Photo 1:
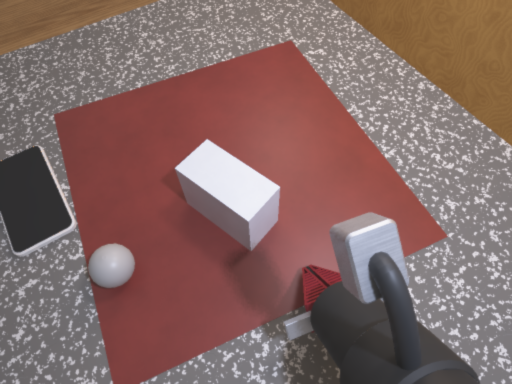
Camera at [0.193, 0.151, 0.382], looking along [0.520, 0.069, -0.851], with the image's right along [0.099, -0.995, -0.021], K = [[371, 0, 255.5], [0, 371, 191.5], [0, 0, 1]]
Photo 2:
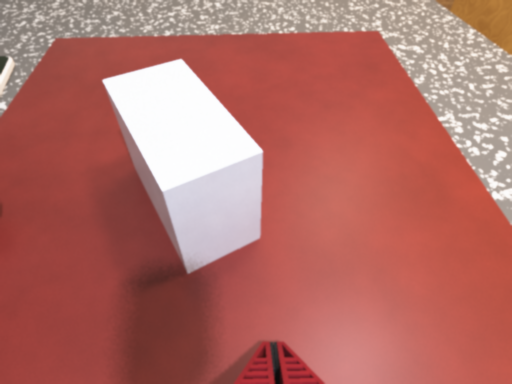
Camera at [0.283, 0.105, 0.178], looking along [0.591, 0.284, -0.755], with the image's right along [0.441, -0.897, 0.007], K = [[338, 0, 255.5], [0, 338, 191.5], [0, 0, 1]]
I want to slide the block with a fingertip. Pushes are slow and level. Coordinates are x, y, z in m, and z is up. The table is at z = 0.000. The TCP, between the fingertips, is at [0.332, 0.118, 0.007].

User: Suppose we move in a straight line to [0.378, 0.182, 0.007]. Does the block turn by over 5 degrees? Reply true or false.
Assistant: false
